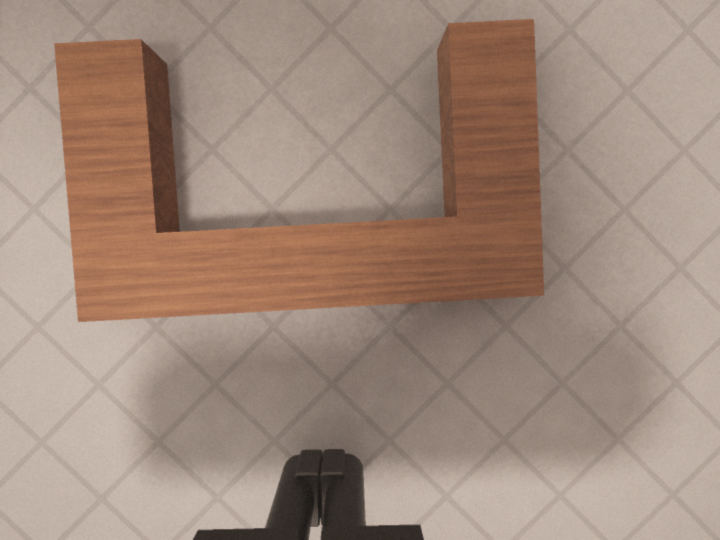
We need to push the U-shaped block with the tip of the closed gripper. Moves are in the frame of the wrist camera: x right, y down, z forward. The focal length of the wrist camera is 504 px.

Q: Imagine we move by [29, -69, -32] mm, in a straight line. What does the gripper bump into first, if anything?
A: Nothing
